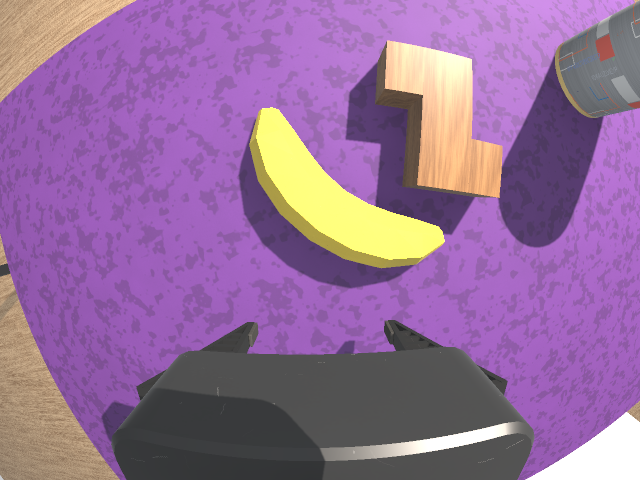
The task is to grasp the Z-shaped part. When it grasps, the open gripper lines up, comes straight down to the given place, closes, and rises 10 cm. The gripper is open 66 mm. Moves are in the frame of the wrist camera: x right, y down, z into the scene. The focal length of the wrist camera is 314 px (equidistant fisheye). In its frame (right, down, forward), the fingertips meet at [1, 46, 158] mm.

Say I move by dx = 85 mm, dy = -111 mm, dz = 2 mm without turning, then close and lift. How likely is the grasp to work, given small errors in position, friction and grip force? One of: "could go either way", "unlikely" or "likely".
could go either way
